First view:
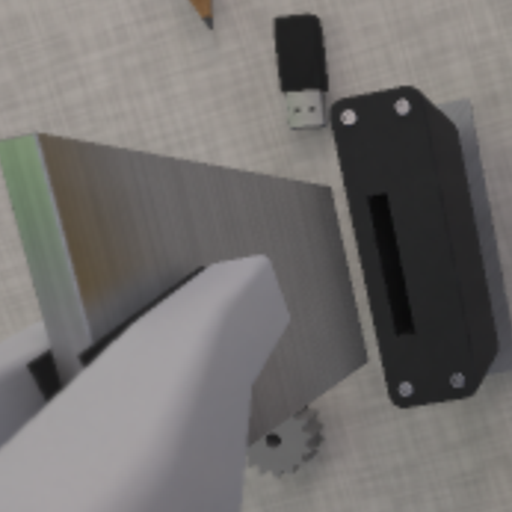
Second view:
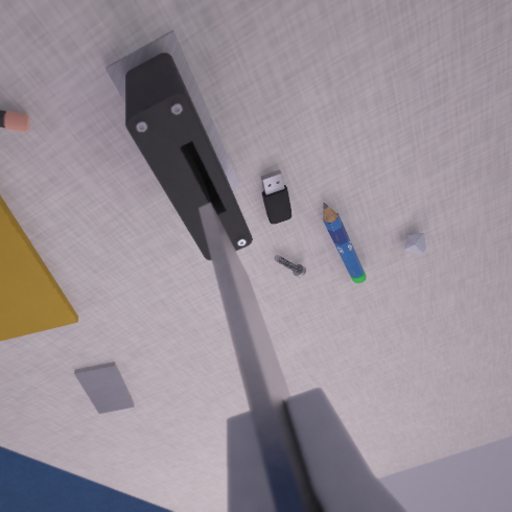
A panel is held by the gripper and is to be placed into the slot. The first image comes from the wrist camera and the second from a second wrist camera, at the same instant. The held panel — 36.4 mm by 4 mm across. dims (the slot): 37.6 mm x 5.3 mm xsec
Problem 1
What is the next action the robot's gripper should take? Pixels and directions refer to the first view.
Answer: It's lined up and straight, so push it straight in.
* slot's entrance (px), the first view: (391, 266)
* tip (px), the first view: (341, 277)
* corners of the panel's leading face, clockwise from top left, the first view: (312, 190), (331, 186), (369, 361), (350, 364)
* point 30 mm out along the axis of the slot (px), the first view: (357, 273)
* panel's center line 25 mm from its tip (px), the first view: (294, 287)
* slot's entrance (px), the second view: (204, 181)
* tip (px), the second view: (225, 244)
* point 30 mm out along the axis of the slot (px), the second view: (219, 225)
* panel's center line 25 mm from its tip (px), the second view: (244, 303)
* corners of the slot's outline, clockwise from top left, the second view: (179, 147), (192, 141), (226, 211), (215, 215)
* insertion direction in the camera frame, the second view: [-0.13, -0.61, 0.78]
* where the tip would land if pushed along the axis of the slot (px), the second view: (204, 181)
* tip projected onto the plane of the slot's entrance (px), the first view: (391, 266)
